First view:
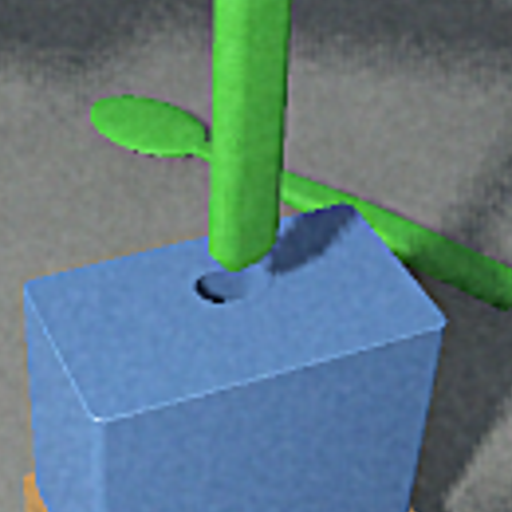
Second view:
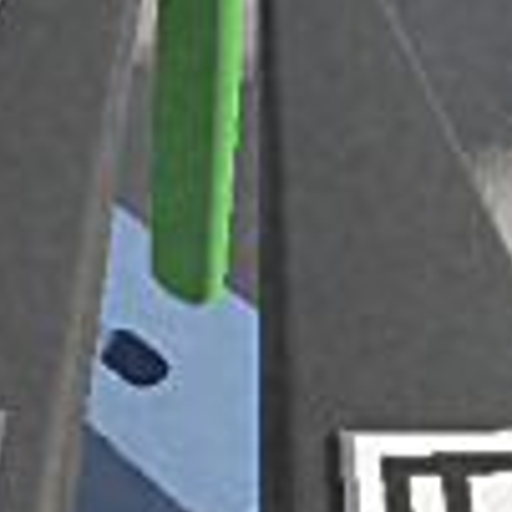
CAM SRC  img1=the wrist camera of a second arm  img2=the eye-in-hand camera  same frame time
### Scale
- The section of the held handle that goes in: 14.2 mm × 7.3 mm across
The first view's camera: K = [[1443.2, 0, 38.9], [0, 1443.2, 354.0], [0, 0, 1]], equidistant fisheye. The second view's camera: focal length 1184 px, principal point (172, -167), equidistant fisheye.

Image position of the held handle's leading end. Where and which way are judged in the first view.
(242, 260)
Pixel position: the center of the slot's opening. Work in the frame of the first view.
(234, 283)
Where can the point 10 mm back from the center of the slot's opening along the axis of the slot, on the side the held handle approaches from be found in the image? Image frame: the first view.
(236, 243)
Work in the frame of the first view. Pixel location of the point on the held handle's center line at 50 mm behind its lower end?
(253, 22)
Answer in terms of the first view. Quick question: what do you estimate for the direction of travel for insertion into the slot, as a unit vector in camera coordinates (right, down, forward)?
[0.04, 0.73, 0.68]
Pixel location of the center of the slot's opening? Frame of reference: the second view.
(130, 357)
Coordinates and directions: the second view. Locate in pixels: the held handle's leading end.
(185, 292)
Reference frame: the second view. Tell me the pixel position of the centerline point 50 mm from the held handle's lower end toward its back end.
(196, 74)
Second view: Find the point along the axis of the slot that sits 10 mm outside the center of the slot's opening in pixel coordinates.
(131, 322)
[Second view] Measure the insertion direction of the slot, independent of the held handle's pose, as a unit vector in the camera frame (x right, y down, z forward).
[-0.04, 0.90, 0.43]
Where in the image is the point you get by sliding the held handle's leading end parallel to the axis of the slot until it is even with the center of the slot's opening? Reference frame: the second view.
(182, 342)
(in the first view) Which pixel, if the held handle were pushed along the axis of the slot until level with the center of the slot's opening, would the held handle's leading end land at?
(238, 317)
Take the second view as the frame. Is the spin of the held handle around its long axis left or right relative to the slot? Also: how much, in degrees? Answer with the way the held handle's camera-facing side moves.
right, 13°
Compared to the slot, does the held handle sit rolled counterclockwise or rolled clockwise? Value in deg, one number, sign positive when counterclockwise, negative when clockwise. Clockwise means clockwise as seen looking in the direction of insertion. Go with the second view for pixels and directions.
13
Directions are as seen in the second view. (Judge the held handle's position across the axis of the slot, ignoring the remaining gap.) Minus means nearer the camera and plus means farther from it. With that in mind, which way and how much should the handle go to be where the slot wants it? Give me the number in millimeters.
-4.3 mm
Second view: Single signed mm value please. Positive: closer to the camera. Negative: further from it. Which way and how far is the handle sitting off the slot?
-4.3
